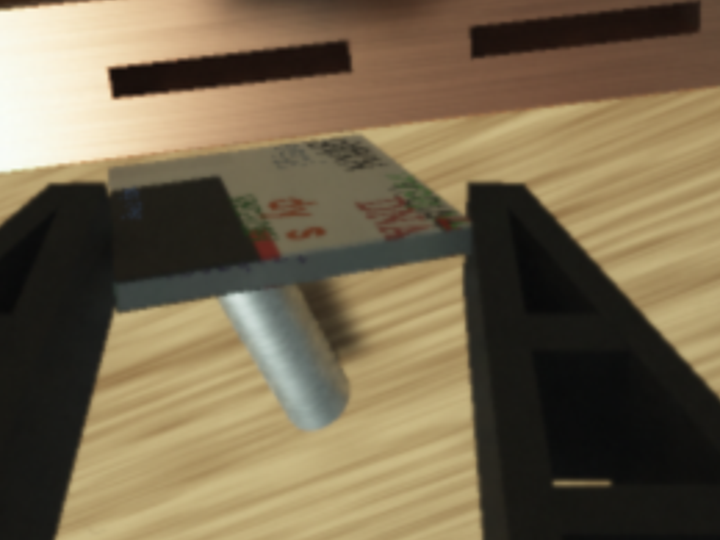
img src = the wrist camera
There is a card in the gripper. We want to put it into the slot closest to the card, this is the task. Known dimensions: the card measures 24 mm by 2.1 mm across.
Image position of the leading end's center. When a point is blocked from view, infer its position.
(238, 160)

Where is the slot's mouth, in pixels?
(231, 69)

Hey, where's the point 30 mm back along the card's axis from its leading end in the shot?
(298, 258)

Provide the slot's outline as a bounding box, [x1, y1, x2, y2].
[106, 39, 352, 100]

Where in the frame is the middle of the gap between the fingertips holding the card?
(289, 234)

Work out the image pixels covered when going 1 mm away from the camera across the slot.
8.6

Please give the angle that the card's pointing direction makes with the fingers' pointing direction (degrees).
31°

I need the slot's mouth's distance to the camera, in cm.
11.5 cm

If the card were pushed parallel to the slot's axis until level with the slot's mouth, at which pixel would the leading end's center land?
(242, 93)

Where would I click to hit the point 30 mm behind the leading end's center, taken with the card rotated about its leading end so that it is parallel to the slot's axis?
(226, 388)

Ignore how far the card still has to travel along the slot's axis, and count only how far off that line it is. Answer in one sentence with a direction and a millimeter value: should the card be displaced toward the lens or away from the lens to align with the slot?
It should be displaced 2.7 mm toward the lens.

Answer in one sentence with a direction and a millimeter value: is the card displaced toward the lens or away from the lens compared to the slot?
It is displaced 2.7 mm away from the lens.

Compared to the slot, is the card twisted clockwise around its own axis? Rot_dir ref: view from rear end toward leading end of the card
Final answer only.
yes

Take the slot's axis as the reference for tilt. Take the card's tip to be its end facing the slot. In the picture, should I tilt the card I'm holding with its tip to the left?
No

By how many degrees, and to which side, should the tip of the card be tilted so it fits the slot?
8° to the right

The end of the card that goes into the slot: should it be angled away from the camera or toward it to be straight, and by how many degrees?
Toward the camera, 18°
